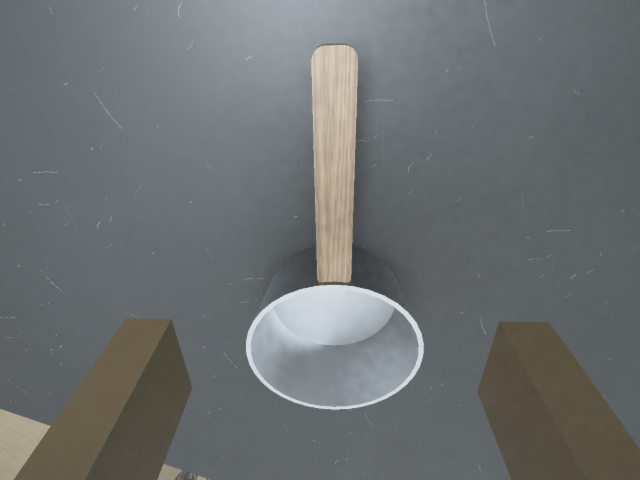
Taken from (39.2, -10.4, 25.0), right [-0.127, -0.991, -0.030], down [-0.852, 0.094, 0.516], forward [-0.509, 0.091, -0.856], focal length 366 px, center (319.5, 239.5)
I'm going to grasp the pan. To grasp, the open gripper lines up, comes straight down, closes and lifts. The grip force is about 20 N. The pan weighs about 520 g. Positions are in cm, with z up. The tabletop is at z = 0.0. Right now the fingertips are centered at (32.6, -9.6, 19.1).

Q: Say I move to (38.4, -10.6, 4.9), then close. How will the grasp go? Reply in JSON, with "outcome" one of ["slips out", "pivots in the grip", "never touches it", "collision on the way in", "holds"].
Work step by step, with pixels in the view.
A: Open fingertips: (266, 39) and (412, 36)
Their height above the table: 4.9 cm
Way in: clear.
The fingers overlap it by 1.0 cm from their tips.
Width at the pads: 2.1 cm
Once gripped, the pads press on it head-on.
Weight: about 520 g
Center of mass: (333, 309), 18.8 cm horizontally from the middle of where it's gripped
That's more twist than the pads can resist.
Answer: {"outcome": "pivots in the grip"}

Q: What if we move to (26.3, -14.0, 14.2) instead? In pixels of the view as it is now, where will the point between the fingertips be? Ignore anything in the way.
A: (451, 359)

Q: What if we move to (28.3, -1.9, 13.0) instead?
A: (173, 324)

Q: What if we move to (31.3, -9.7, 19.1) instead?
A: (340, 389)

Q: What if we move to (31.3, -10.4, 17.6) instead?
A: (362, 343)

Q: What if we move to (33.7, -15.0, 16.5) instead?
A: (527, 235)
